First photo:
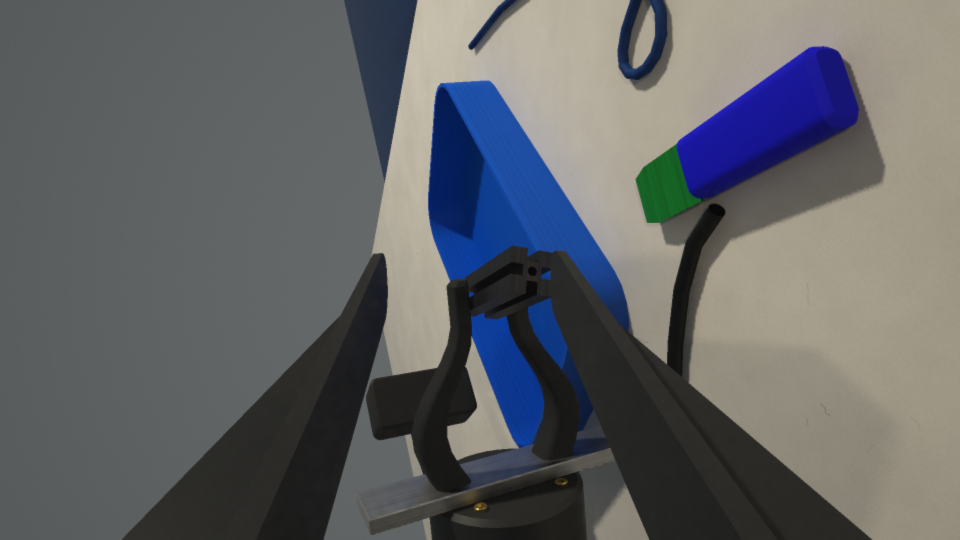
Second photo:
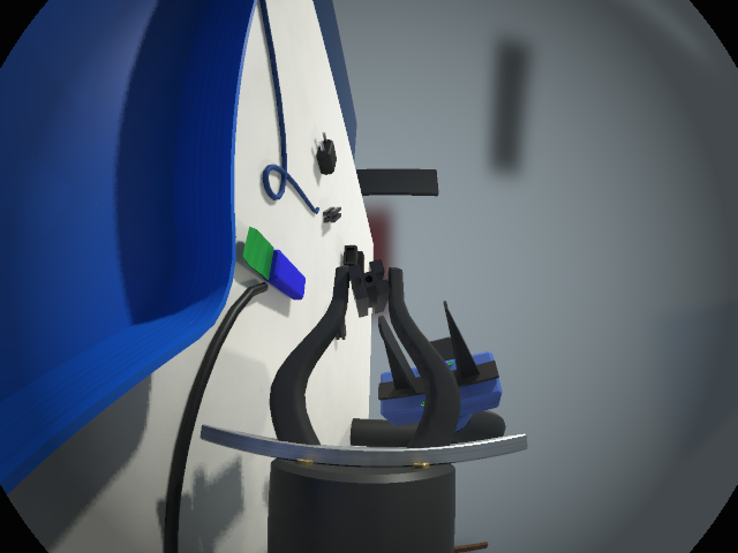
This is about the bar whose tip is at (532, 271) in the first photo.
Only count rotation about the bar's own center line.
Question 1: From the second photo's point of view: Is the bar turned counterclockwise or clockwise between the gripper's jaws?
counterclockwise
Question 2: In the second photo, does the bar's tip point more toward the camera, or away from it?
away
